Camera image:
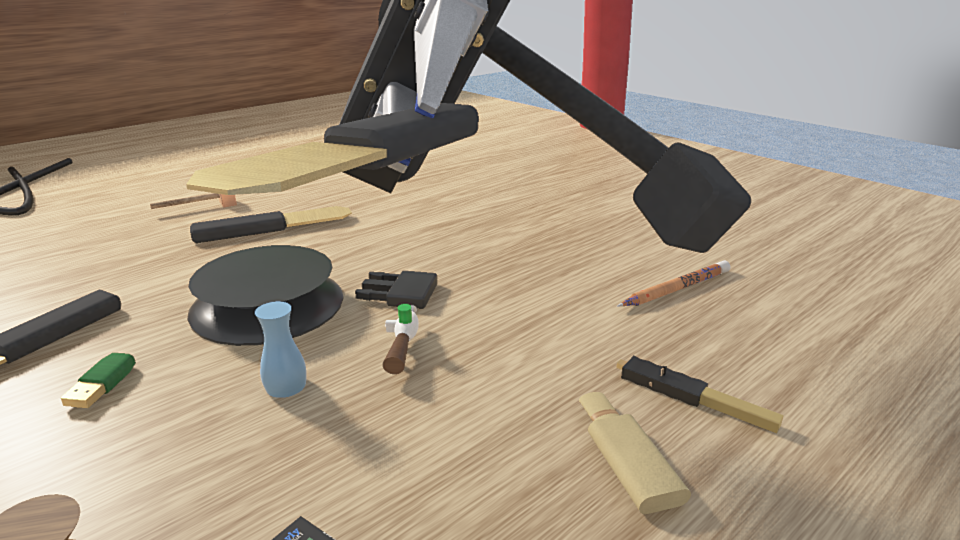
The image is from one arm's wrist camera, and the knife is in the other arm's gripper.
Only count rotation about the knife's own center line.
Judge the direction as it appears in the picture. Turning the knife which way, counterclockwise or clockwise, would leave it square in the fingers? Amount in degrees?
Clockwise, 31.1°
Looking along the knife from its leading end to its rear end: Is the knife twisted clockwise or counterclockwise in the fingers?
Counterclockwise
